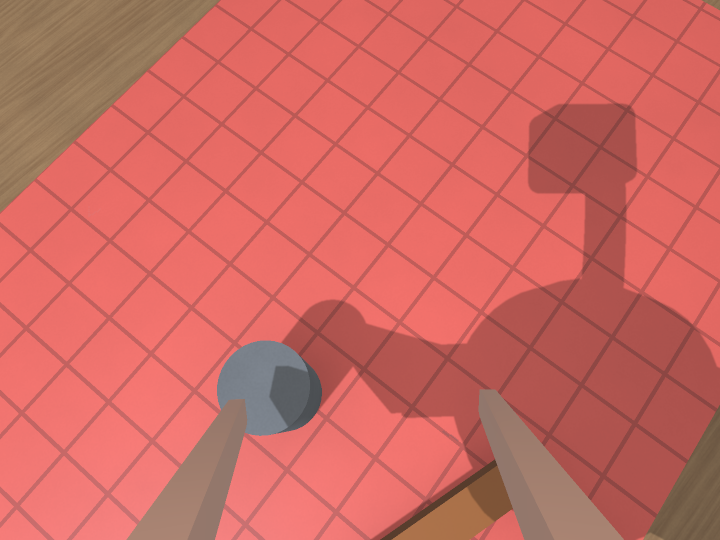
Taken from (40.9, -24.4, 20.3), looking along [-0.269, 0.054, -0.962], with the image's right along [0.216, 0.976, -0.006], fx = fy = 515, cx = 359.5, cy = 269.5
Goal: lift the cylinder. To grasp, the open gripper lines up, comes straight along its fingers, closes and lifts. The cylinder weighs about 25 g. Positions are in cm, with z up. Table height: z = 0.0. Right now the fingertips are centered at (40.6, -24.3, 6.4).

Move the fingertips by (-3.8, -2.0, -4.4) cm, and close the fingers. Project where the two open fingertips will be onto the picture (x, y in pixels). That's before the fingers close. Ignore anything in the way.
(200, 317) and (369, 311)

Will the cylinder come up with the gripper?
Yes

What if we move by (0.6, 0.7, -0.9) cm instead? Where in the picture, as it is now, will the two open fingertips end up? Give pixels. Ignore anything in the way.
(282, 424) and (503, 415)
